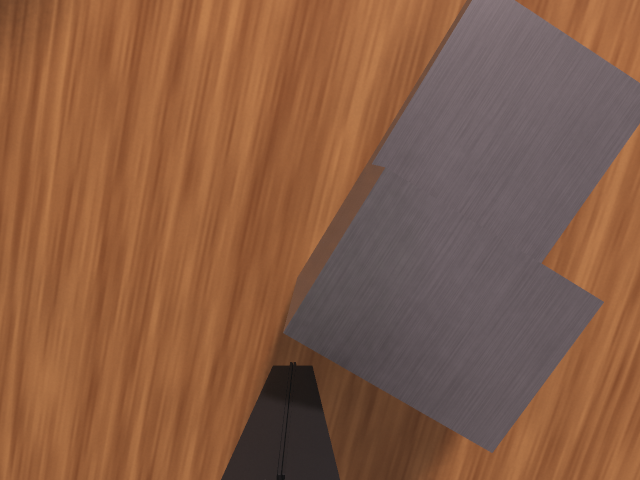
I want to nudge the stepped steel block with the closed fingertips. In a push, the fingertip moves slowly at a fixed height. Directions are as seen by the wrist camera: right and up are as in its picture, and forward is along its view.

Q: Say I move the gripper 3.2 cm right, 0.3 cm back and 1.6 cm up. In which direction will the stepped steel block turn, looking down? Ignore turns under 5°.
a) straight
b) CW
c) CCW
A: c

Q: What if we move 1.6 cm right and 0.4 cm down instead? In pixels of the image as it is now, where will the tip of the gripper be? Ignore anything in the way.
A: (352, 400)

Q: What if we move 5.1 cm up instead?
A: (294, 204)

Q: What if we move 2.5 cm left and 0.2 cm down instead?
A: (203, 391)

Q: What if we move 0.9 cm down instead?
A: (293, 416)
